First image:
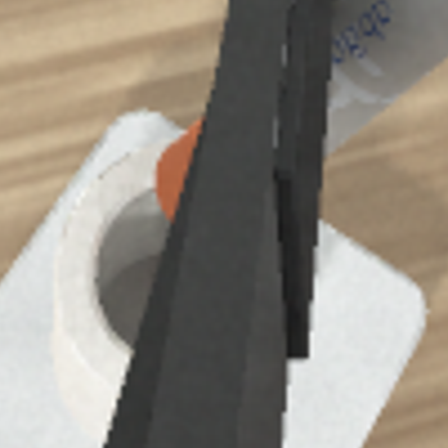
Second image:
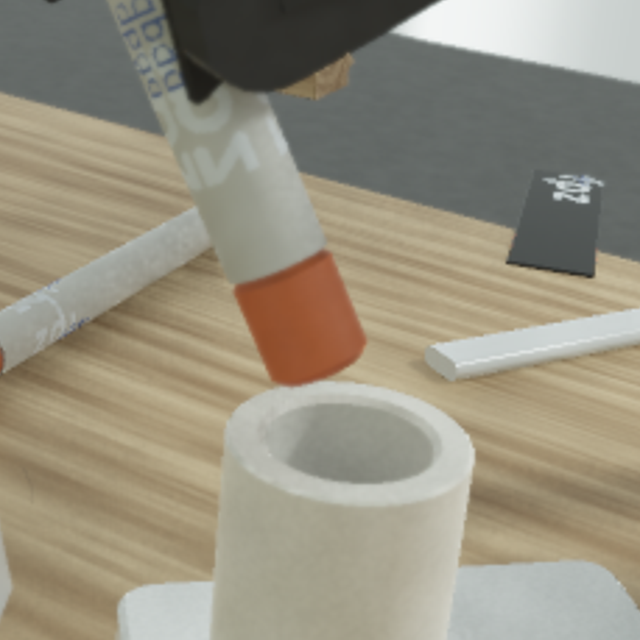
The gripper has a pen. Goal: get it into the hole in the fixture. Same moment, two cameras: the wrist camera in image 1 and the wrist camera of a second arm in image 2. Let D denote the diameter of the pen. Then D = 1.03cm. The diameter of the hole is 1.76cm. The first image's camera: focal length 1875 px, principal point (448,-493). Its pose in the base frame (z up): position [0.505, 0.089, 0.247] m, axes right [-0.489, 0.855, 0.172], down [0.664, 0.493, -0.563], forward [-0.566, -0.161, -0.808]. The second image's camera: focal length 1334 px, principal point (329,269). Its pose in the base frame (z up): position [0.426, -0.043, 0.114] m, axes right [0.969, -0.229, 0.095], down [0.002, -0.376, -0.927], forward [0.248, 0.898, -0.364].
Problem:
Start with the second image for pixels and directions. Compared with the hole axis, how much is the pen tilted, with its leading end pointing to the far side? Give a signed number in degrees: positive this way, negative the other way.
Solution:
-9
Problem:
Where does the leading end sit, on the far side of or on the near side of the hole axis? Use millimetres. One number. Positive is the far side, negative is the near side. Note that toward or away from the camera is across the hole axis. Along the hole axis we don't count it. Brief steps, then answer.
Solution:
The second image: leading end at (322,368), hole at (350,436)
The first image: leading end at (195,194), hole at (184,268)
Let g be the gap along the axis, d the offset away from the second image's camera, and s the offset to the right in the second image
s ≈ -3.5 mm
In the second image it looks 6.3 mm out along the axis: 0.88 g + 0.47 d + 0.01 s = 6.3
In the first image it looks -0.7 mm across the axis (right is positive): 0.81 d - 0.59 s = -0.7
Solving: g = 9.0 mm, d = -3.4 mm
So: -3.4
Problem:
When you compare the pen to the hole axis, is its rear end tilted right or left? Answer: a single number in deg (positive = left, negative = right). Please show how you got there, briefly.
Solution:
Leading end at (322,368)
20 mm back along its center line: (244,182)
If it were straight, that would be at (342,175)
The difference has a component of 99.3 px left
At about 10.58 px/mm, that's 99.3 / 10.58 = 9.4 mm
Its rear end leans asin(9.4 / 20) = 28° that way, so its leading end points right
So: 28
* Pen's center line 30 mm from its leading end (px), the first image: (367,47)
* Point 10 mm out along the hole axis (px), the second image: (360,348)
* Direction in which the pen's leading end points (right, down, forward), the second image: [0.38, 0.91, 0.17]
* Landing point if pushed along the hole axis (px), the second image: (314,448)
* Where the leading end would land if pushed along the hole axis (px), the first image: (189,217)
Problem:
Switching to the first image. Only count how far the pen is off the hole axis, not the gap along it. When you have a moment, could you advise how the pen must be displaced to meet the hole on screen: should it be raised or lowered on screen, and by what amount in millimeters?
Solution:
Lowered, 4.9 mm
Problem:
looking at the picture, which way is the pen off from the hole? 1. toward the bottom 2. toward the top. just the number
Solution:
2
